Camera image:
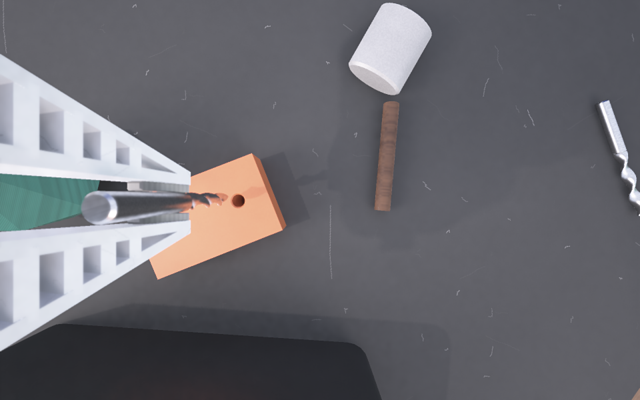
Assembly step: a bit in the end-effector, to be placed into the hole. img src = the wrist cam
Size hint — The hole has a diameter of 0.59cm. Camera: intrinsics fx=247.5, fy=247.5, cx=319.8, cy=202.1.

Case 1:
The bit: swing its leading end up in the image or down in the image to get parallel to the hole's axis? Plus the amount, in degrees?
down, 1°
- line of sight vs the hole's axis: 16°
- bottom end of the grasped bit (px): (222, 199)
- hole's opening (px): (238, 200)
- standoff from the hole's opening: 9.3 mm
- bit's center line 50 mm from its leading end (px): (155, 203)
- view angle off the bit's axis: 16°
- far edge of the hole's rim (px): (231, 200)
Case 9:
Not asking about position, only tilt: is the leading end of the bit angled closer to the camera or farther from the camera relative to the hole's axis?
farther
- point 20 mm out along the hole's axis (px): (222, 201)
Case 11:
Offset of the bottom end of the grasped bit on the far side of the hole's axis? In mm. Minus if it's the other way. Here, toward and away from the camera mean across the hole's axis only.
3.8
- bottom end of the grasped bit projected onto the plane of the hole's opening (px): (229, 199)
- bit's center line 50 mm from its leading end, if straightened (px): (142, 200)
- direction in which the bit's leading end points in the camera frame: [-0.09, -0.04, 1.00]
